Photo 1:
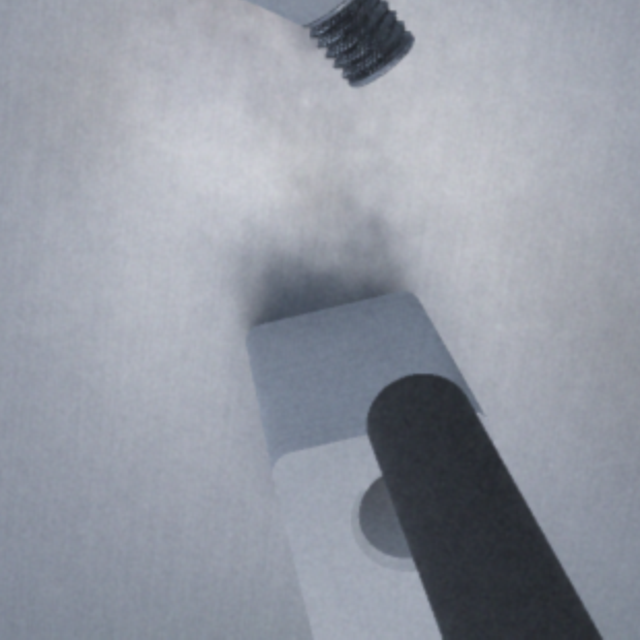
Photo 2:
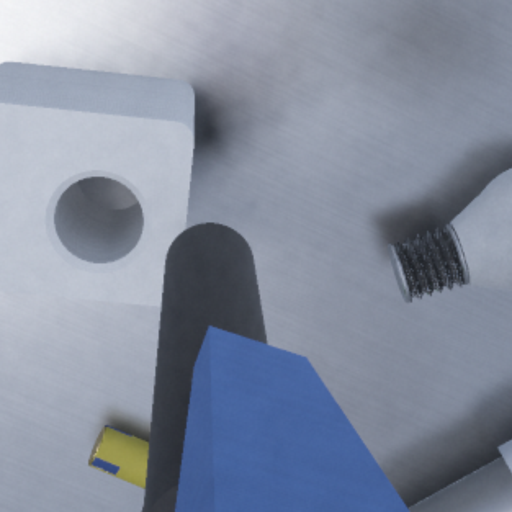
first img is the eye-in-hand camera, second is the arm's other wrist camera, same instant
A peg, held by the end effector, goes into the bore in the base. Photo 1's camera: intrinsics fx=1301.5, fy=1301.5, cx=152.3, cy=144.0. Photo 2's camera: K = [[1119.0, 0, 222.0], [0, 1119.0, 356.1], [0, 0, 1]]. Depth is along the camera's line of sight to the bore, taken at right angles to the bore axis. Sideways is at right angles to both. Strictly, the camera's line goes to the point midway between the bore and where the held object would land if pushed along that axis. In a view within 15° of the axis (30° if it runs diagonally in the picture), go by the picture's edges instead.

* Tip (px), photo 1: (420, 422)
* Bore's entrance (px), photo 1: (411, 517)
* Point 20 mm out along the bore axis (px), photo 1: (441, 594)
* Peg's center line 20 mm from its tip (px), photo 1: (453, 494)
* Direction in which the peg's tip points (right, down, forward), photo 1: [-0.01, -0.25, 0.97]
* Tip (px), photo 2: (209, 266)
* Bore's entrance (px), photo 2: (98, 222)
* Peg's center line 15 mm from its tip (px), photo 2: (210, 294)
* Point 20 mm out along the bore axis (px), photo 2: (88, 255)
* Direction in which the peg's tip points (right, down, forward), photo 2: [-0.02, -0.37, 0.93]
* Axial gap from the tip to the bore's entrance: 8.5 mm
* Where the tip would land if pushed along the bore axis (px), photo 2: (209, 251)
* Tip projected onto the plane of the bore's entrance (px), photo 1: (407, 396)

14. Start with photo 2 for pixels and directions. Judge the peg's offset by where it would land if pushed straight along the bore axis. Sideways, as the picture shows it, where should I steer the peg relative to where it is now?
Further left

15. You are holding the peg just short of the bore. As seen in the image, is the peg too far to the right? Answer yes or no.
Yes

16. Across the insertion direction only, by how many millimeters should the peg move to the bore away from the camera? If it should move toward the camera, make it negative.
-2.6 mm

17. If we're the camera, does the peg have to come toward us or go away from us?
toward us

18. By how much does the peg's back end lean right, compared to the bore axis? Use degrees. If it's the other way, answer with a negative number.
0

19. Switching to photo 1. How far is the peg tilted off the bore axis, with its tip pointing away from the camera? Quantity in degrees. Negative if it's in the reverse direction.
0
